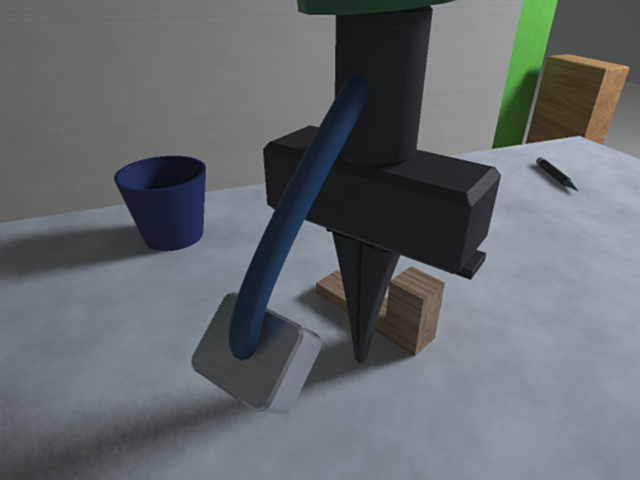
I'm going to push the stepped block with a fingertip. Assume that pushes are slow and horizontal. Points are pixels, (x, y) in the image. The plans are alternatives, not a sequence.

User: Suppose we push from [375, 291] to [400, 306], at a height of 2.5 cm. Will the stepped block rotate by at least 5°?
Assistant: No

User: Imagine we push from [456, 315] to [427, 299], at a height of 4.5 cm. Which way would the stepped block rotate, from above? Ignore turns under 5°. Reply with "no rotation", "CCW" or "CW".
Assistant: no rotation

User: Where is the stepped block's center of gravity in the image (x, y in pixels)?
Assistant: [391, 306]

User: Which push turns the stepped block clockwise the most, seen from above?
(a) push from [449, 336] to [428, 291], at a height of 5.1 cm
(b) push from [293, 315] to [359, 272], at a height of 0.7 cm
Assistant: (b)
